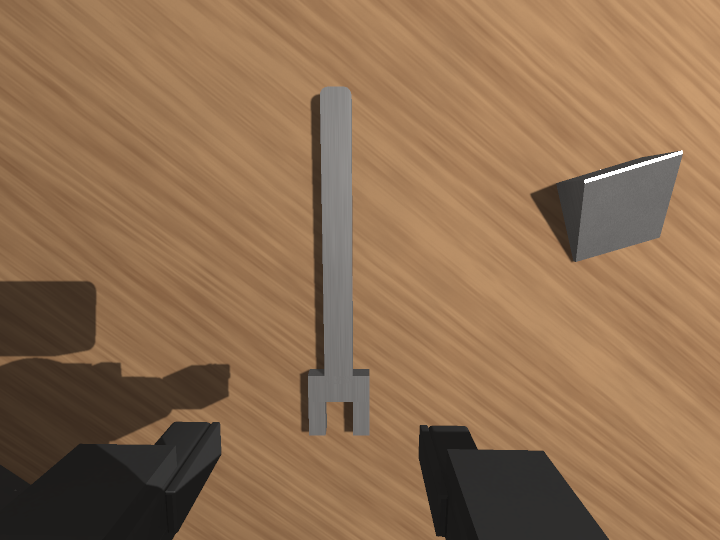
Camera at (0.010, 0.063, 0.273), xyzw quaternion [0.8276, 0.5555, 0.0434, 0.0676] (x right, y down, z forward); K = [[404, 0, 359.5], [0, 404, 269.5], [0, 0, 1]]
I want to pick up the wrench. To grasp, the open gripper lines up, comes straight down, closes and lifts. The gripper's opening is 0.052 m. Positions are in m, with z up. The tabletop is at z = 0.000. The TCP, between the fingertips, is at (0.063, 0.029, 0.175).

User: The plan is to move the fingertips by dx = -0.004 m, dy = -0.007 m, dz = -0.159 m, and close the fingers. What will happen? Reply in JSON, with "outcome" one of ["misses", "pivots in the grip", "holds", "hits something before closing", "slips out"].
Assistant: {"outcome": "misses"}
